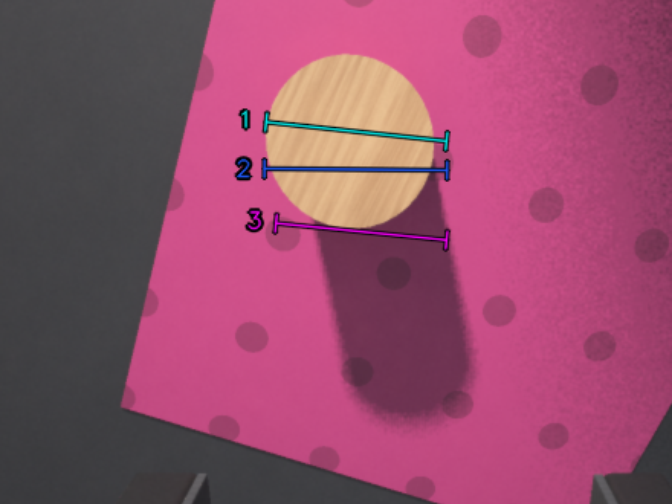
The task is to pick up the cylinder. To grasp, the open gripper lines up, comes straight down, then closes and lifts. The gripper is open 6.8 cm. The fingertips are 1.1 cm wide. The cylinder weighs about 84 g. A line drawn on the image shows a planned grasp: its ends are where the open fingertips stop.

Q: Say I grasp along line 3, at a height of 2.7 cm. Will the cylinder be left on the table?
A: Yes.
